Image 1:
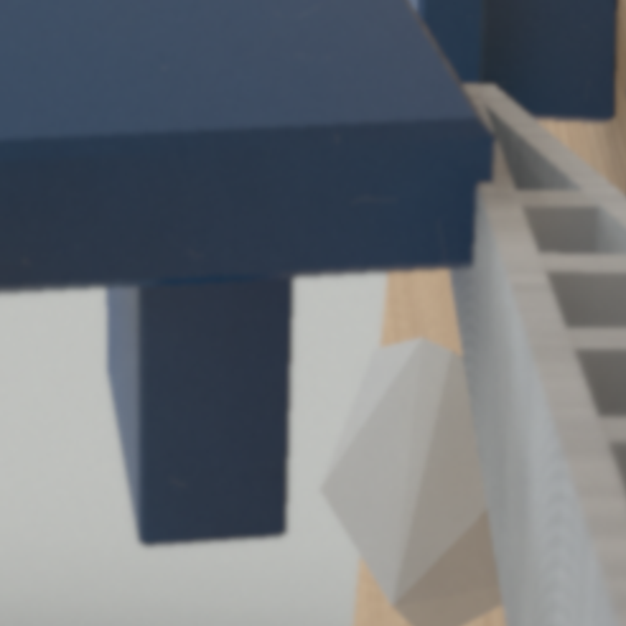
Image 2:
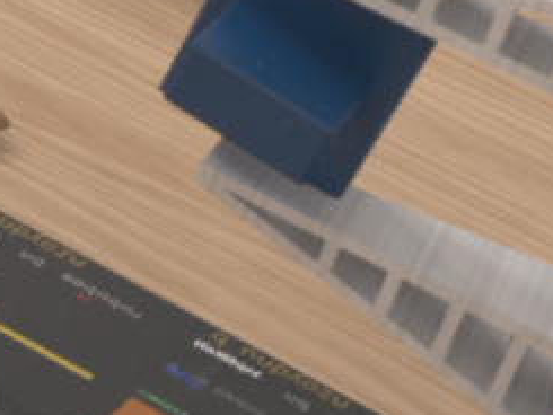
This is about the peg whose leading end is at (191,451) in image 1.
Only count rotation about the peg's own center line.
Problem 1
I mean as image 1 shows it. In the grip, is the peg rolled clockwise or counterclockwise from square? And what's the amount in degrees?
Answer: counterclockwise, 9°
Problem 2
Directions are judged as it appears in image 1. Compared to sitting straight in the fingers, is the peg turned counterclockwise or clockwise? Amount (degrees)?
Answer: counterclockwise, 9°
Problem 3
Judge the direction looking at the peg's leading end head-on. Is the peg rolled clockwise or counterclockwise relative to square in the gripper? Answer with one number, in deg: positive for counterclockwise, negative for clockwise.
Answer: -9
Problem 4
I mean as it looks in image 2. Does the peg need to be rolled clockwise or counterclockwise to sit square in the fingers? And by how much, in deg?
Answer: counterclockwise, 9°
